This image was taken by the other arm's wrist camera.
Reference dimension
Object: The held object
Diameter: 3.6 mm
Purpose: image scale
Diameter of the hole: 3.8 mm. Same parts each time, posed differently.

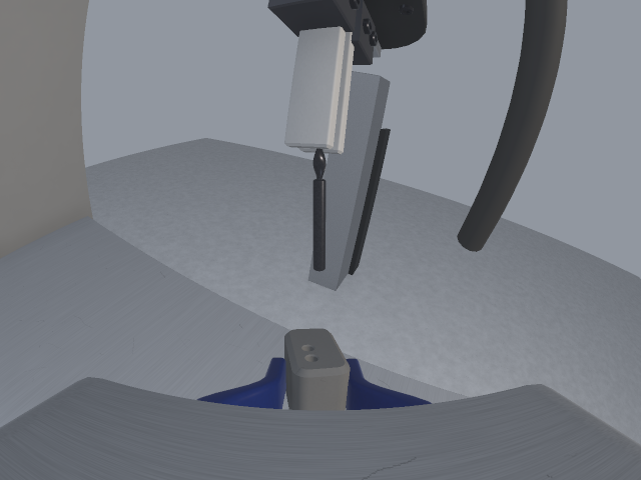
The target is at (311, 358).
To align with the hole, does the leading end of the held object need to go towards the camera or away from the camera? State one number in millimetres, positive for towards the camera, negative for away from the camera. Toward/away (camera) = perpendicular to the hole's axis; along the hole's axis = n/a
2.3
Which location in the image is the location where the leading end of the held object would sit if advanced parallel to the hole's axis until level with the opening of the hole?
(315, 354)
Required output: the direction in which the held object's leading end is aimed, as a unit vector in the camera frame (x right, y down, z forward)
[0.00, 0.96, 0.26]
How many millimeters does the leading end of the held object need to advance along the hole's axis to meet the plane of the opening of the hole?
29.2 mm

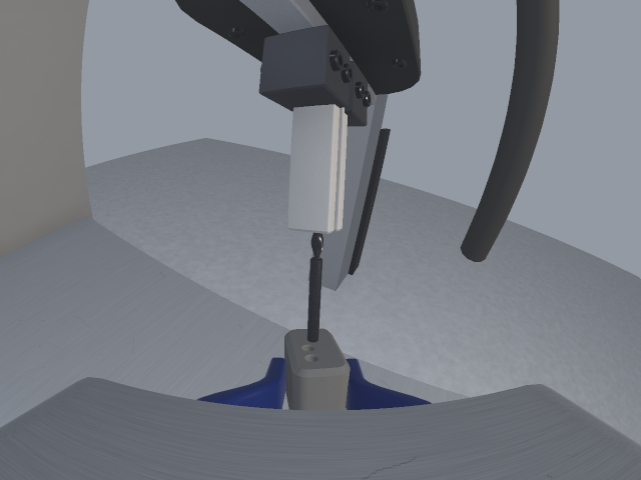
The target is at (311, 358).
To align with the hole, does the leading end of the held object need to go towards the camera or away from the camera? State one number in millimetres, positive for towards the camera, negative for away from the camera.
0.0
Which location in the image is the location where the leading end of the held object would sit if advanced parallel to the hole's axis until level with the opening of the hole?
(311, 358)
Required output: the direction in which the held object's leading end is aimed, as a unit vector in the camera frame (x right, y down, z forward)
[-0.05, 0.99, 0.15]
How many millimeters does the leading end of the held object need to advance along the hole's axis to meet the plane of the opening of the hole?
6.6 mm
